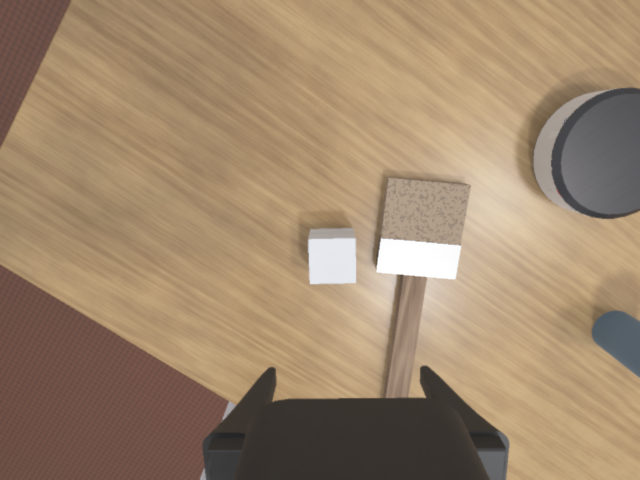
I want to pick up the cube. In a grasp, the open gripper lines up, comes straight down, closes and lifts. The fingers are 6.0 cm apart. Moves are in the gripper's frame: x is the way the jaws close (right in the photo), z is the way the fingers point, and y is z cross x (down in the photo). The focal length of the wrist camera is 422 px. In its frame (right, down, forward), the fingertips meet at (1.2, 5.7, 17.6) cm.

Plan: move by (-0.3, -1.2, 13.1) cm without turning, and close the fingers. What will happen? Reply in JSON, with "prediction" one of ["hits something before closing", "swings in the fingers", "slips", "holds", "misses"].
{"prediction": "holds"}
